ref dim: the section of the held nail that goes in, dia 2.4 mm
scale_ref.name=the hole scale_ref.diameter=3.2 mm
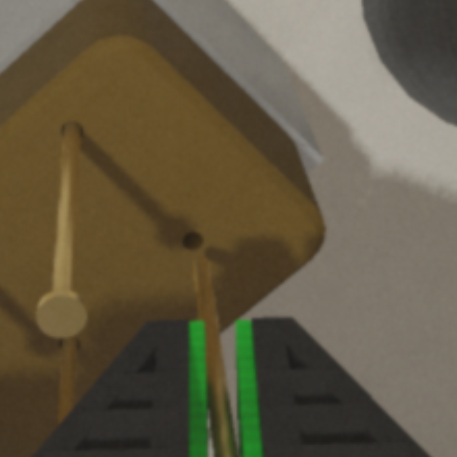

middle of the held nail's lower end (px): [200, 255]
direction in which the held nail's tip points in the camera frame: [-0.03, -0.09, 1.00]
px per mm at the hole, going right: 6.7
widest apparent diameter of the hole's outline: 21 px
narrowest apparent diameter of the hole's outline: 18 px
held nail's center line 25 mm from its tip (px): [209, 325]
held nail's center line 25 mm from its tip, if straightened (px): [218, 370]
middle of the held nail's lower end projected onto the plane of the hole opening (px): [198, 242]
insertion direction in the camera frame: [-0.08, -0.32, 0.94]
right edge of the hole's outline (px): [203, 239]
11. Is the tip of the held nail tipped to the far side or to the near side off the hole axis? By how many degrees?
far side, 14.2°
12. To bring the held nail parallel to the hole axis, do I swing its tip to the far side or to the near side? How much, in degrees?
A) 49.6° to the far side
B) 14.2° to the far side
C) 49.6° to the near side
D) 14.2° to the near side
D
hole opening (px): [192, 241]
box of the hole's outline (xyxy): [182, 232, 203, 250]
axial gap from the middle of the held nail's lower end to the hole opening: 3 mm
